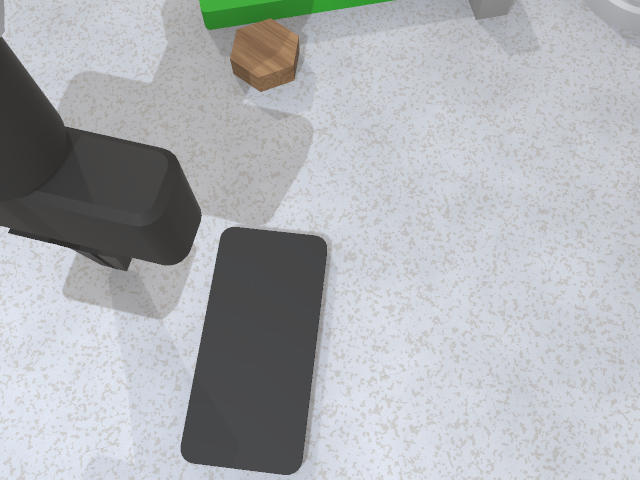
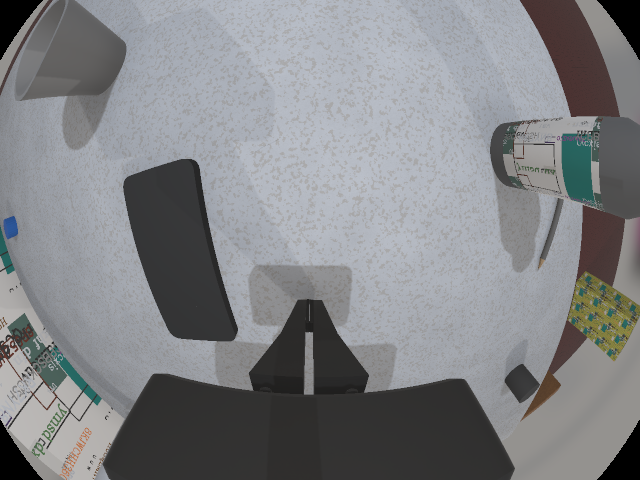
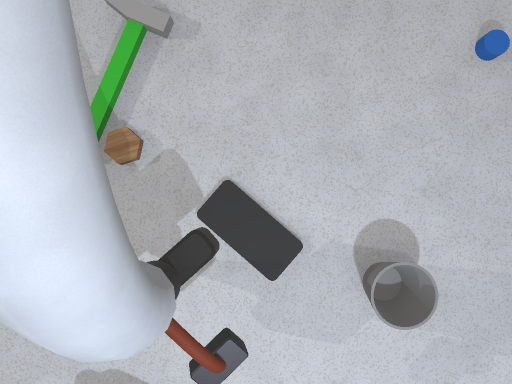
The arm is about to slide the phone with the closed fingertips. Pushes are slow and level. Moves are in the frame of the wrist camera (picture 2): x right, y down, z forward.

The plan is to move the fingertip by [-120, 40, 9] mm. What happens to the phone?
It slides, and turns clockwise by about 35° (seen from above).
